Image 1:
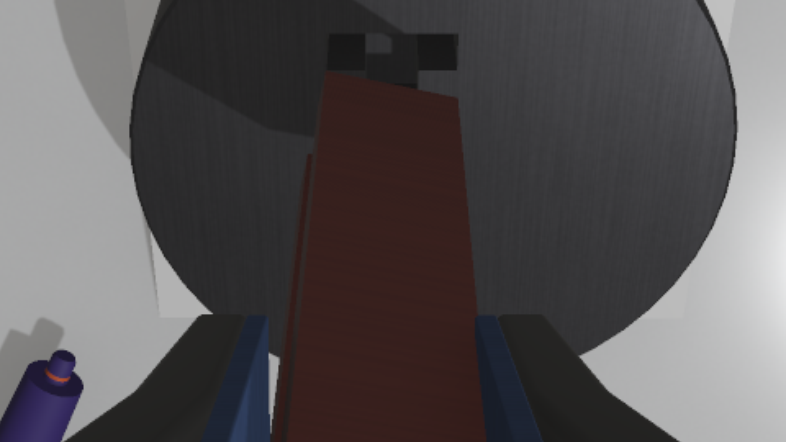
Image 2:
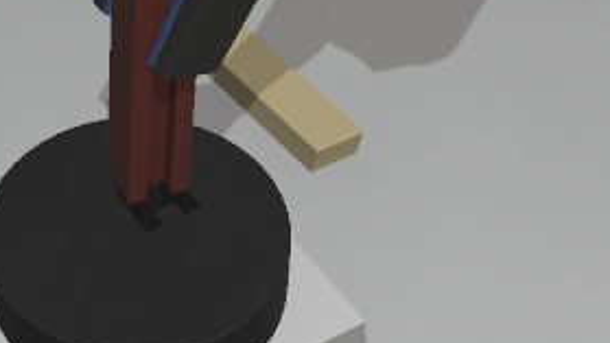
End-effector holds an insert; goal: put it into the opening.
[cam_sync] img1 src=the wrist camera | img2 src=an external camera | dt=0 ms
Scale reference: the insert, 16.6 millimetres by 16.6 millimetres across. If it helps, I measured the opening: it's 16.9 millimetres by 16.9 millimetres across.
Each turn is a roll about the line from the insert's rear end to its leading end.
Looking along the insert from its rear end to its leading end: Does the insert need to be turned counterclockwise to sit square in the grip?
yes
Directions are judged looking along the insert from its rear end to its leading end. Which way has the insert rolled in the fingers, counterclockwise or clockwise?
clockwise
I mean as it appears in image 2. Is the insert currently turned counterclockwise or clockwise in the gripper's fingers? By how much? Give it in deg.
12° clockwise
